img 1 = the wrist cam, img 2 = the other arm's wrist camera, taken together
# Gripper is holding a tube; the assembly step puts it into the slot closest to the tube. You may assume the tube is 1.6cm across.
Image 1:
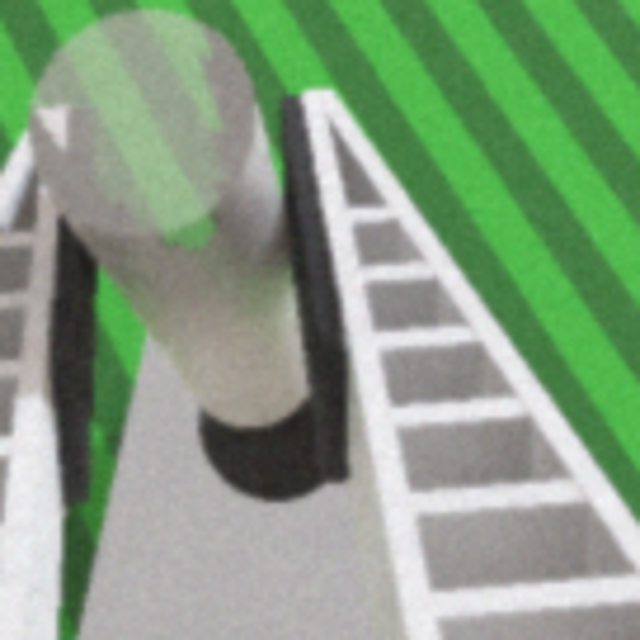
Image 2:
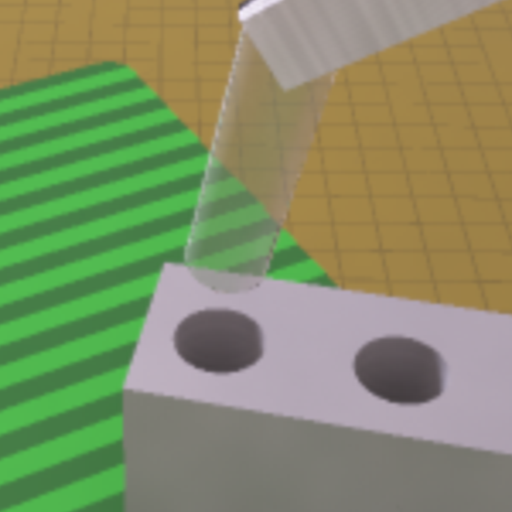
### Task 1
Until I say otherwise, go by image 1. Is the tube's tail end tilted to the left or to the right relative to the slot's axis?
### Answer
left
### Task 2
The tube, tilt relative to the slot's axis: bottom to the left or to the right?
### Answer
right
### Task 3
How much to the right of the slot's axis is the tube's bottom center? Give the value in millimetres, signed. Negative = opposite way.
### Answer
-3.3
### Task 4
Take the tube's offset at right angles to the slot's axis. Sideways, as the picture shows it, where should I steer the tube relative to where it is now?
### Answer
Further right
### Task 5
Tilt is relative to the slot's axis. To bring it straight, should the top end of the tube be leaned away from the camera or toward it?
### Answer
Lean it 8 degrees away from the camera.
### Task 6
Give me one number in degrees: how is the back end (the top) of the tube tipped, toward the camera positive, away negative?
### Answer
+8°
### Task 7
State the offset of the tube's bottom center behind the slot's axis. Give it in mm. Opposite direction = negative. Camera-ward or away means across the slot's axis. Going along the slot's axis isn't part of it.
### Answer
0.4
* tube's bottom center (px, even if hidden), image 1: (251, 354)
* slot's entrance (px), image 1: (275, 418)
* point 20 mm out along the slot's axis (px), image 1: (278, 367)
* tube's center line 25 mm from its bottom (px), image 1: (230, 310)
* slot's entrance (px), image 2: (219, 340)
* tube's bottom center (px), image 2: (224, 265)
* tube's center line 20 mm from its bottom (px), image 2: (248, 186)
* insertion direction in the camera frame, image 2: [0.00, 0.63, 0.78]
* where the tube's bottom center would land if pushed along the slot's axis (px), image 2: (216, 350)
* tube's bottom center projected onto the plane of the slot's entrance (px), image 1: (250, 413)
